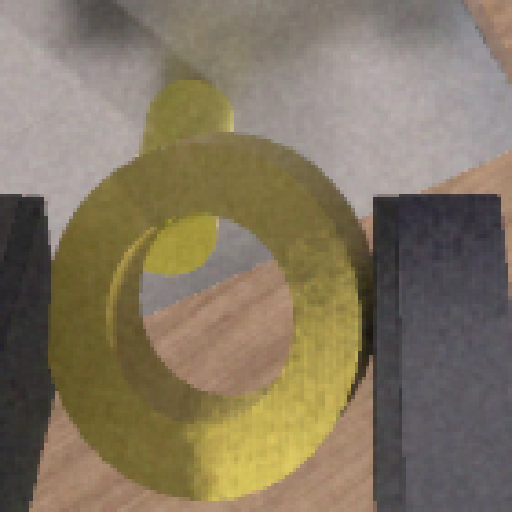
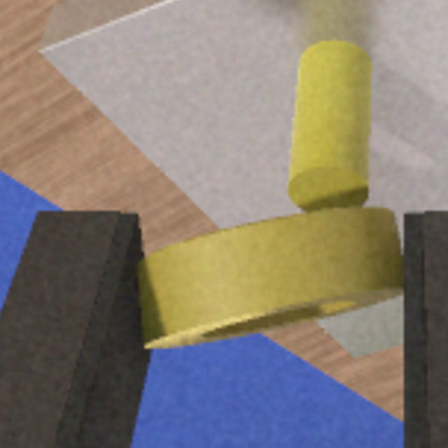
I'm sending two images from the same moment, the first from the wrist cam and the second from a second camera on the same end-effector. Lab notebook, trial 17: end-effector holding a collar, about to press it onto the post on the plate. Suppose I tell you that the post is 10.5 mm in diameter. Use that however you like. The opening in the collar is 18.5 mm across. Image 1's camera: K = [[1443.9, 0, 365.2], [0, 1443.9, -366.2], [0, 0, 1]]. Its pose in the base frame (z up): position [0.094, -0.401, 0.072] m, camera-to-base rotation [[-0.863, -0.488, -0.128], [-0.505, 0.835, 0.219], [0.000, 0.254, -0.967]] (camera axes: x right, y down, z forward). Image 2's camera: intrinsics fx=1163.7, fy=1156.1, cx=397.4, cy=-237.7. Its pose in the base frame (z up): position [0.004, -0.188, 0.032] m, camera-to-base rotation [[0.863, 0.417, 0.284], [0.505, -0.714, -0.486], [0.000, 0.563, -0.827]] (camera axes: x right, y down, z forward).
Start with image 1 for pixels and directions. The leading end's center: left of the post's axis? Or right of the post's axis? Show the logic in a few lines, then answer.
Leading end at (226, 295), post at (167, 233)
Gap along the axis ≈ 7.7 mm
Pushed straight on, it lands at (233, 245)
Its miss has a component of 66.6 px right
Scale that way ≈ 9.47 px/mm
Offset = 66.6 / 9.47 = 7.0 mm
Answer: right

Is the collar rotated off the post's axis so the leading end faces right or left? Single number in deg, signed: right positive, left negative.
16

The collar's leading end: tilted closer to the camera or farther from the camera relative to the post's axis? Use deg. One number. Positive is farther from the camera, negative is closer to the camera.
25
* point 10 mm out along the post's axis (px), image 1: (154, 299)
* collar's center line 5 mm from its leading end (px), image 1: (211, 307)
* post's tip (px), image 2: (328, 191)
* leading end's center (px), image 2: (268, 238)
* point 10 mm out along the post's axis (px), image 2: (324, 263)
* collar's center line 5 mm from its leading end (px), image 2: (274, 282)
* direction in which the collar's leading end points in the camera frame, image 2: [-0.20, -0.86, 0.47]
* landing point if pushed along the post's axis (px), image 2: (273, 184)

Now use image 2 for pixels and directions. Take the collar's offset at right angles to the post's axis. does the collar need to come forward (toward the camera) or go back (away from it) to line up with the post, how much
back, 0.8 mm

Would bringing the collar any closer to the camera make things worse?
Yes
